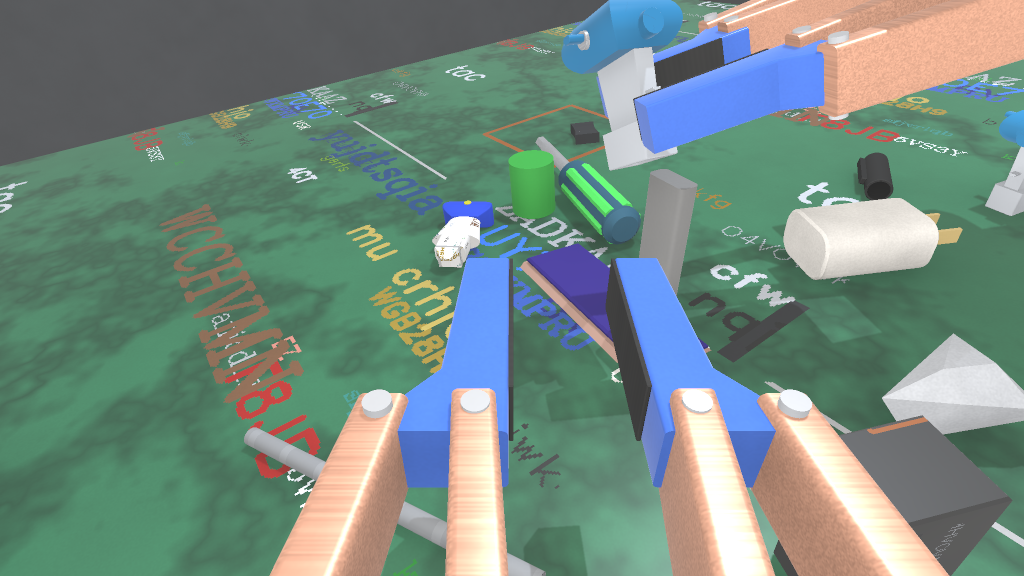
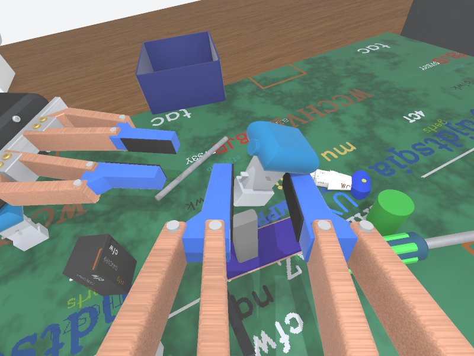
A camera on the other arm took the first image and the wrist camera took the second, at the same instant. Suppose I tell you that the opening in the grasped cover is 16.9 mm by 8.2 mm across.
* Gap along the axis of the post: 5.3 mm
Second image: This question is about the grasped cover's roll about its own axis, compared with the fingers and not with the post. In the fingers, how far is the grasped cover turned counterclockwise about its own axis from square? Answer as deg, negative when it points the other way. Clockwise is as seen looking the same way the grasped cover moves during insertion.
19
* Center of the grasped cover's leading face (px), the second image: (246, 197)
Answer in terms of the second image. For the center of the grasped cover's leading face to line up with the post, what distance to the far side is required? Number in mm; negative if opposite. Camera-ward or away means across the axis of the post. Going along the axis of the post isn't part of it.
-9.9
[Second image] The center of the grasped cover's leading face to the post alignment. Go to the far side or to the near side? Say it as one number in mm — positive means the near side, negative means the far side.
9.9
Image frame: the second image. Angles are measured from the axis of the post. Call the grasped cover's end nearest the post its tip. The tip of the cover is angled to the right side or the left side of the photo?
It is angled to the left side.
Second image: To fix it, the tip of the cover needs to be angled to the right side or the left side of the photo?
It needs to be angled to the right side.
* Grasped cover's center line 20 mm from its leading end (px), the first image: (630, 98)
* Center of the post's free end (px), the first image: (673, 178)
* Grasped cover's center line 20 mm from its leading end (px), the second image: (263, 174)
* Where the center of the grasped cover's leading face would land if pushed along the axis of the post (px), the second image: (246, 202)
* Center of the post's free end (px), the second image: (242, 218)
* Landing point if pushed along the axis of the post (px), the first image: (640, 178)
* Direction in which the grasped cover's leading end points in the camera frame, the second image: [-0.41, 0.66, 0.63]
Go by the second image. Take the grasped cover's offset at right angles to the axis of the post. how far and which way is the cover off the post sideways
3.2 mm right
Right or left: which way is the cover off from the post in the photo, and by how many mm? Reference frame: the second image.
Right, 3.2 mm
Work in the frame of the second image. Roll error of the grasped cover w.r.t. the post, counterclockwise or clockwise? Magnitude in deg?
1 degree clockwise
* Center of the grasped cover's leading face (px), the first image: (642, 162)
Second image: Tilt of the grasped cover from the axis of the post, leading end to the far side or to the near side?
Near side
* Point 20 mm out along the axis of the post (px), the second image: (240, 198)
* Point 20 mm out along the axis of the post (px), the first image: (683, 116)
